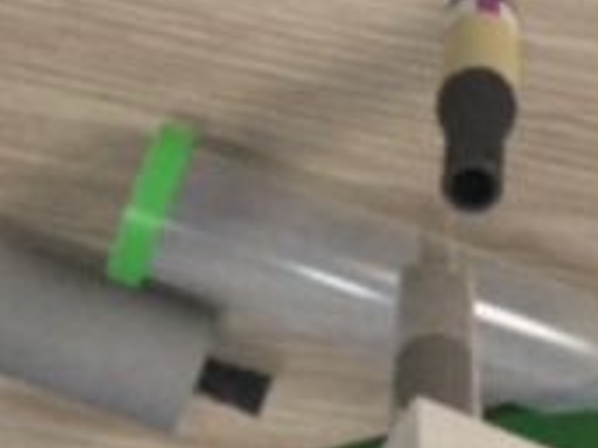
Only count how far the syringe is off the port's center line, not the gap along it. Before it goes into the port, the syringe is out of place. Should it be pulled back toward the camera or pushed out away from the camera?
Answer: Pulled back

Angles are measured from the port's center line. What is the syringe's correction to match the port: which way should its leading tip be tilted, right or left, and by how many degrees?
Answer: Right, 2 degrees

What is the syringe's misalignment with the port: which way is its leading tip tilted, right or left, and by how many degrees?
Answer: Left, 2 degrees

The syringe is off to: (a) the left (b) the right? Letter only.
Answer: a

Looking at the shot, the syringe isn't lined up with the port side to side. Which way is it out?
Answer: Left

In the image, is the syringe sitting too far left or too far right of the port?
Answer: Left

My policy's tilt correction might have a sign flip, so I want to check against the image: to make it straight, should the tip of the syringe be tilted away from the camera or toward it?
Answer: The tip should be tilted toward the camera.

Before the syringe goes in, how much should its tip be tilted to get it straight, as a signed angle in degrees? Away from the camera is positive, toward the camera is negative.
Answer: -2°
